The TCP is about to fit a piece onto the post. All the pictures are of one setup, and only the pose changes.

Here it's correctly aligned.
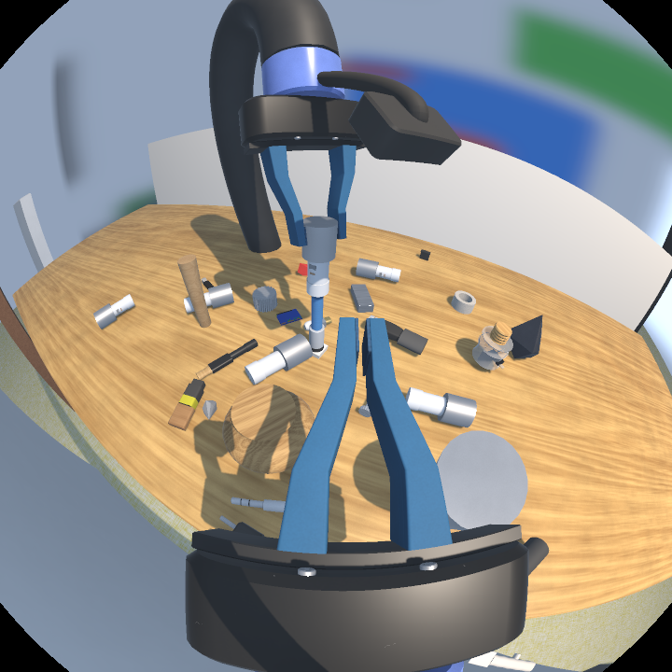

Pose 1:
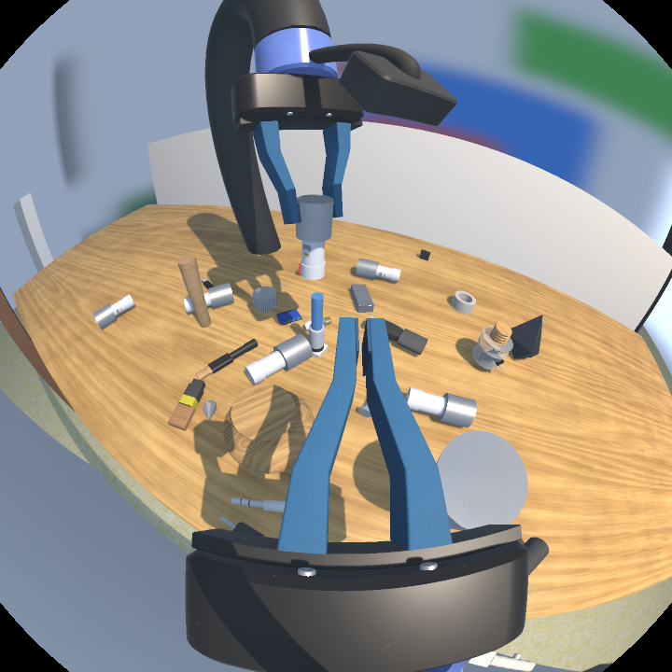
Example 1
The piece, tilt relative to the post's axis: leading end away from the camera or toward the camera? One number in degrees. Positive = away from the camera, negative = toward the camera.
0

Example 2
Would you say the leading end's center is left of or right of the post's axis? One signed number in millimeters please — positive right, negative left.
-5.1

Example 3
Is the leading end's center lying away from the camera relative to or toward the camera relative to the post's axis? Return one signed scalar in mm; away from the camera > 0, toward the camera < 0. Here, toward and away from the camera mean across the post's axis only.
-2.6
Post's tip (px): (317, 295)
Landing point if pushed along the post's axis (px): (312, 297)

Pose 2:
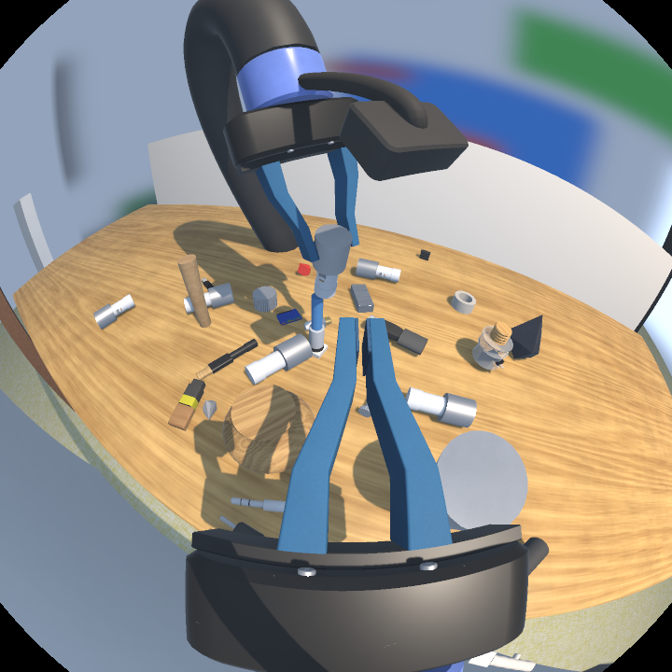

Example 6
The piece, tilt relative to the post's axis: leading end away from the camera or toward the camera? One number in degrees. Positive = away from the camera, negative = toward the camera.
17

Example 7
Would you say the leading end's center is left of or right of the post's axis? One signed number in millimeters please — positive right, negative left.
7.5

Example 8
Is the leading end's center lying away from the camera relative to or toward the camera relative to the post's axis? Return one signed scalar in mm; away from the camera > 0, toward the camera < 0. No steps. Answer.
5.2
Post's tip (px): (317, 295)
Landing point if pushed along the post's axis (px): (324, 293)

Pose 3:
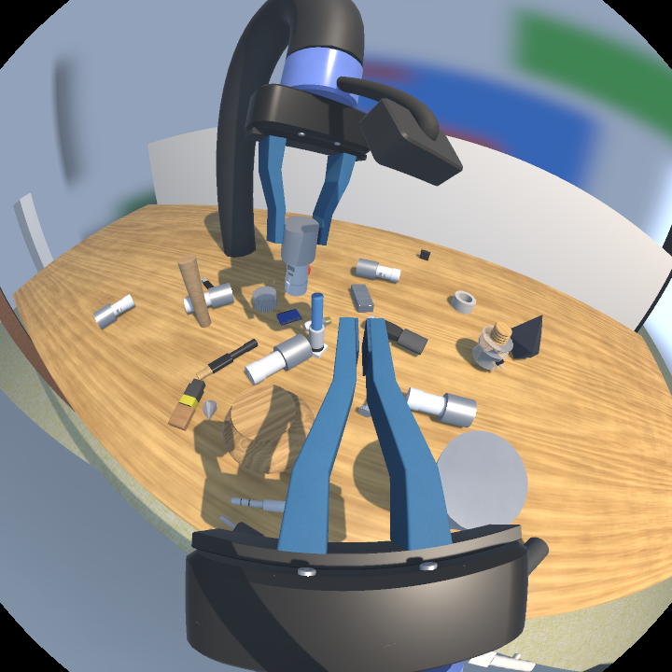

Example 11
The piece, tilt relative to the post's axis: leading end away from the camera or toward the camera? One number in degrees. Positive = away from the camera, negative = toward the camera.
8

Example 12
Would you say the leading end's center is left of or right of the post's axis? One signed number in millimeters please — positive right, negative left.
-22.3
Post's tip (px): (317, 295)
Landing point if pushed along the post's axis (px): (296, 295)

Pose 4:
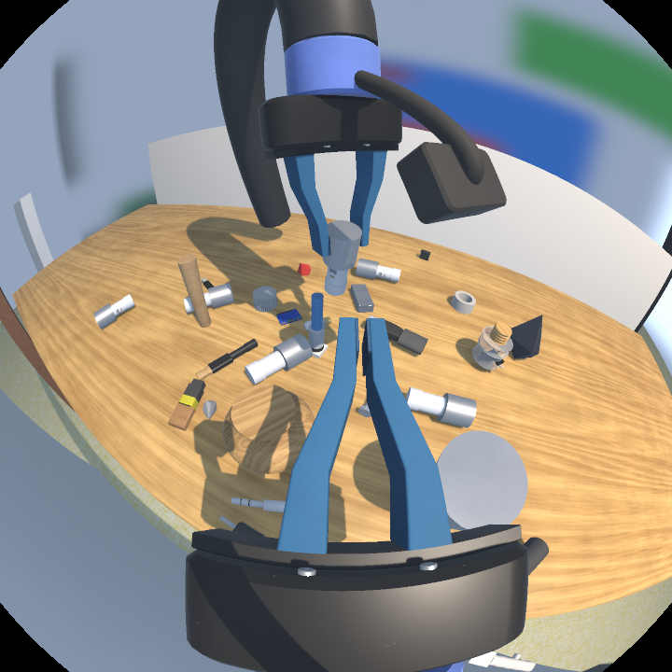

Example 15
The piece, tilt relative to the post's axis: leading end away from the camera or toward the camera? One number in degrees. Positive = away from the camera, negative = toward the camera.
13

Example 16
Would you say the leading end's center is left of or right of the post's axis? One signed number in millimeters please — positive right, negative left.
17.9

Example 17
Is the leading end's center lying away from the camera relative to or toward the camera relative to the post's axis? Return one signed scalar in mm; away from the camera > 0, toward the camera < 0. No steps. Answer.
10.0
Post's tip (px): (317, 295)
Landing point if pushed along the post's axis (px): (334, 291)

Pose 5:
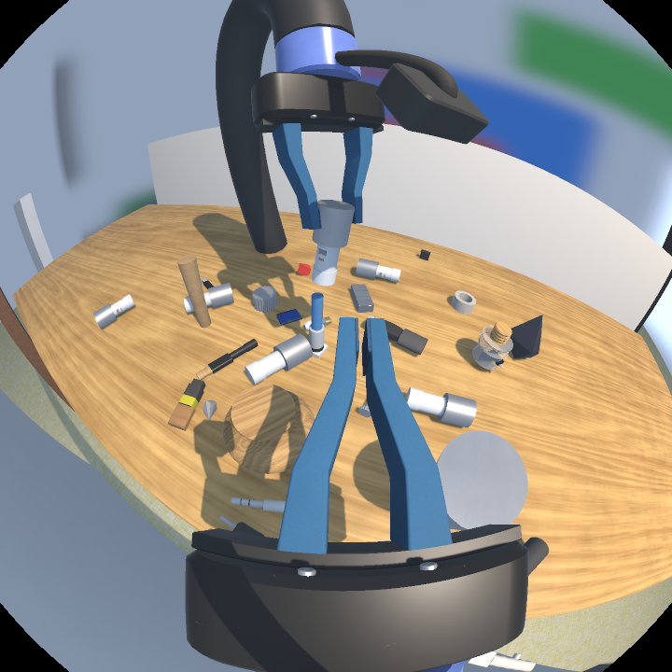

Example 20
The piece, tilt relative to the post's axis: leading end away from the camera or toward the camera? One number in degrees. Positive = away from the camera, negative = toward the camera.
-2

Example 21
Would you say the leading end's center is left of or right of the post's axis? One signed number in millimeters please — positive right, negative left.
5.2

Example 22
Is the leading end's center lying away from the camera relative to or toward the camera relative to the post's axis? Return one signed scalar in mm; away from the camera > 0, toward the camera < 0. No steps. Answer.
-8.3
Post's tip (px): (317, 295)
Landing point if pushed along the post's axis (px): (322, 300)
